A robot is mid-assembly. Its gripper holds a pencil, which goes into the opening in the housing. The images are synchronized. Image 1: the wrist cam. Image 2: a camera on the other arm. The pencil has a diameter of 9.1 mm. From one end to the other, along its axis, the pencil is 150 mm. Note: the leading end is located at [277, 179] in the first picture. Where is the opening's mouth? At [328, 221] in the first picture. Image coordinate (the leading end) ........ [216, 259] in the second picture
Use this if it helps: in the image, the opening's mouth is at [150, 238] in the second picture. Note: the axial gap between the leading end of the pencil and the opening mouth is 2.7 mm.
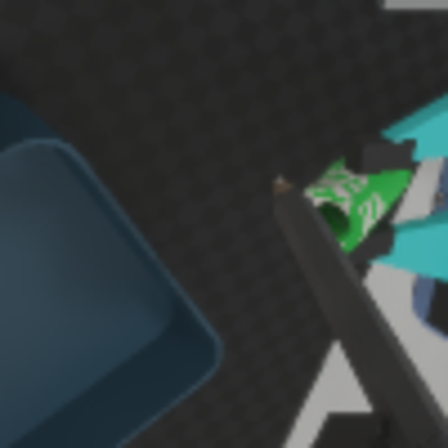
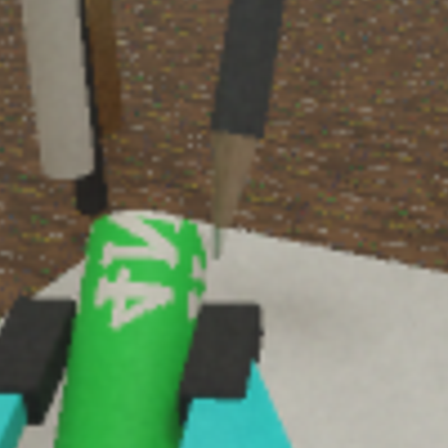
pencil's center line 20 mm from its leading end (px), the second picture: [235, 138]
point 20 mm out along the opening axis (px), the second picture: [165, 127]
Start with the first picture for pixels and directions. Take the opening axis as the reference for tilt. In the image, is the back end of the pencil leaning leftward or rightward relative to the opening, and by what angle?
Rightward, 30°
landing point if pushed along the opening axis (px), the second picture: [214, 274]
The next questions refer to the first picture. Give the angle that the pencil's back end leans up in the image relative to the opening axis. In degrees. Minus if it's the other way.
-1
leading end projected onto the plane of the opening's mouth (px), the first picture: [282, 176]
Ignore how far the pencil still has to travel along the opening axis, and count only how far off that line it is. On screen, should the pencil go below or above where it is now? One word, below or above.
below
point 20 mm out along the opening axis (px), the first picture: [299, 251]
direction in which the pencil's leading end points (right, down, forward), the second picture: [-0.16, 0.99, -0.01]
